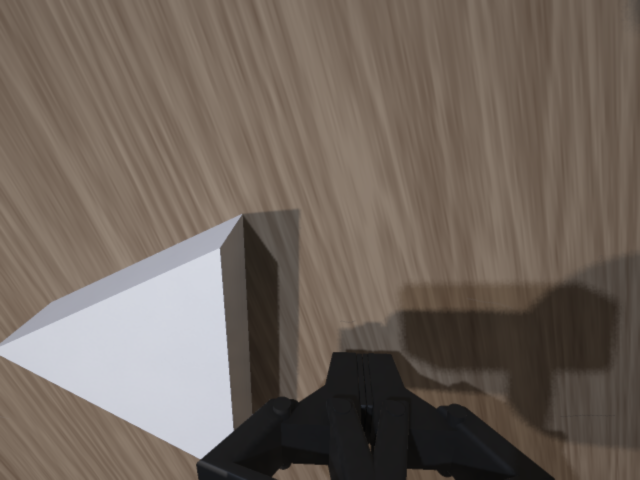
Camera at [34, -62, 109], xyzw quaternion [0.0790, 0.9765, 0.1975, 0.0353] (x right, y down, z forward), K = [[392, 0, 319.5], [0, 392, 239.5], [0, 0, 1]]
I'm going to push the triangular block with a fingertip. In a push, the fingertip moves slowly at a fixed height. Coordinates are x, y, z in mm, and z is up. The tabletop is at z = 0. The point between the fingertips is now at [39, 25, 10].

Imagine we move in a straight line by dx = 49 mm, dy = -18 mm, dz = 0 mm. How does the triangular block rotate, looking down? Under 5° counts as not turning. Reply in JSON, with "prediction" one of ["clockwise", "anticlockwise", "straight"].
{"prediction": "straight"}

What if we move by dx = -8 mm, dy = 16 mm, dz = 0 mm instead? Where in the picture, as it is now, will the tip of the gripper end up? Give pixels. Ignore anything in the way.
[390, 407]
